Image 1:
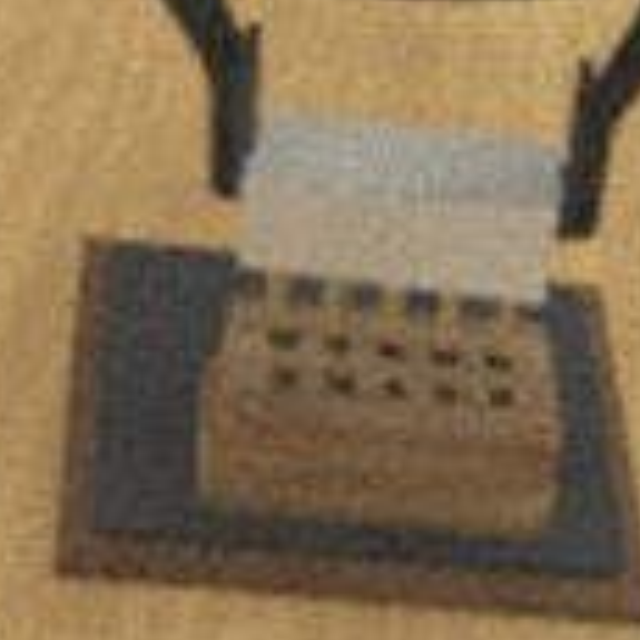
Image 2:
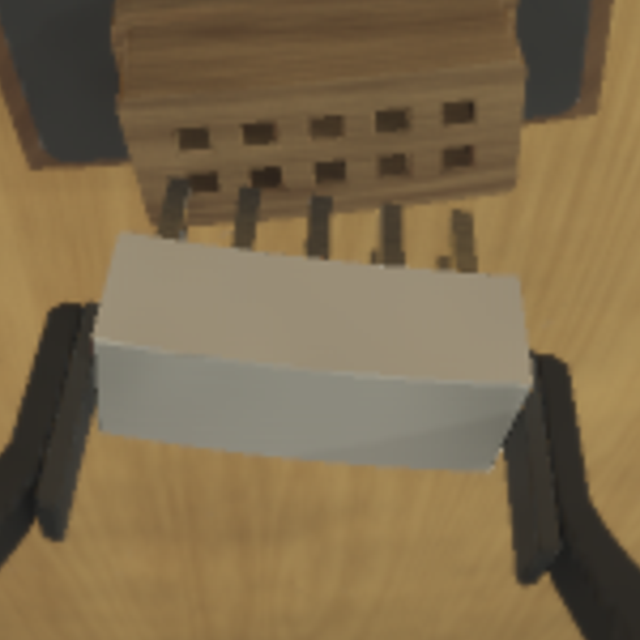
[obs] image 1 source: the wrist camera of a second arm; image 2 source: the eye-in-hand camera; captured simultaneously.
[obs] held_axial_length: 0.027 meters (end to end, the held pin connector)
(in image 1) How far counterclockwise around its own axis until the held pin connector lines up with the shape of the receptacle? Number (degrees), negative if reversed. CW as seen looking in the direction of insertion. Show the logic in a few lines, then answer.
Across its leading end, its midline runs from (271, 304) to (513, 335)
Matched to the receptacle, that would run from (270, 318) to (512, 321)
So it's rolled about 11° clockwise
Final answer: +11
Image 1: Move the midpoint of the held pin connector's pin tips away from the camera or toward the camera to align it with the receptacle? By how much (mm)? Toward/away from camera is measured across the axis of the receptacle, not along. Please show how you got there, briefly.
Image 1: leading end at (391, 320), receptacle at (393, 367)
Image 2: leading end at (316, 227), receptacle at (328, 152)
Let g be the gap along the axis, d the offset away from image 1's camera, and s the offset to the right in image 1
s ≈ -2.0 mm
In image 1 it looks 6.5 mm out along the axis: 0.73 g + 0.68 d = 6.5
In image 2 it looks 8.5 mm out along the axis: 0.73 g - 0.66 d + 0.16 s = 8.5
Solving: g = 10.5 mm, d = -1.7 mm
Final answer: 1.7 mm away
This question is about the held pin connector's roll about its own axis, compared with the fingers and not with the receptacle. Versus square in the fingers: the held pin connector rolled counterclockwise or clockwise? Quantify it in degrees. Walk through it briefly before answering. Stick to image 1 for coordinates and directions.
Across its leading end, its midline runs from (271, 304) to (513, 335)
Square in the fingers, that would run from (271, 304) to (513, 335)
So it's rolled about 0°
Final answer: 0°
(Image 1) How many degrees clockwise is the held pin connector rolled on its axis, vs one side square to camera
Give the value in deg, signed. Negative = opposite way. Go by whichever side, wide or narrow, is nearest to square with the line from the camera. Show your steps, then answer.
Across its leading end, its midline runs from (271, 304) to (513, 335)
Square to the camera, that would run from (270, 310) to (513, 330)
So it's rolled about 4° clockwise
Final answer: +4
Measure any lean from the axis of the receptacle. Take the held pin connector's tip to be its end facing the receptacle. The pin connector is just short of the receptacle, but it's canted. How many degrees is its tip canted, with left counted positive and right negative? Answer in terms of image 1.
-7°
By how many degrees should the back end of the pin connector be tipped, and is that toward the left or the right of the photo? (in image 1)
7°, toward the right.
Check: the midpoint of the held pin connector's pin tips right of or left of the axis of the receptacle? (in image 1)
left
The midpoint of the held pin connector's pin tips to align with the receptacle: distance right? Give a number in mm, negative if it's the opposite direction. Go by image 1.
+2.0
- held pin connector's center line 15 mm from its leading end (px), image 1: (399, 233)
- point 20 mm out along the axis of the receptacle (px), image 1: (420, 265)
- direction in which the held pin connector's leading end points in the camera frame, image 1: [0.00, 0.75, 0.66]
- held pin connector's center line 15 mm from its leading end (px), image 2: (310, 327)
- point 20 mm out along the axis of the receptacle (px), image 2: (343, 284)
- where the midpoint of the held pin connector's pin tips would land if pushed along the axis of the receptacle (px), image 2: (310, 161)
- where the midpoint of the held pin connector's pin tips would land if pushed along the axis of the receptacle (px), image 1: (378, 372)
